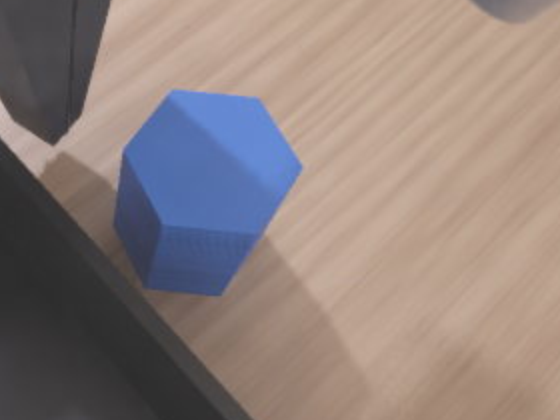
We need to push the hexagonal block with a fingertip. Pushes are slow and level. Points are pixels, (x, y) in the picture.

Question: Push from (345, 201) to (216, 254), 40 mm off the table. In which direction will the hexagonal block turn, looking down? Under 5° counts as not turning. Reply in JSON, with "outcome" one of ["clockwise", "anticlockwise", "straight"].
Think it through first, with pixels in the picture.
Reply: In the picture, it goes mostly left.
The center of mass is at (197, 199). Projected to the push's height, it's at (209, 167).
The push's line passes below the center of mass.
Pushing left, below the center of mass, turns it clockwise.
Answer: {"outcome": "clockwise"}
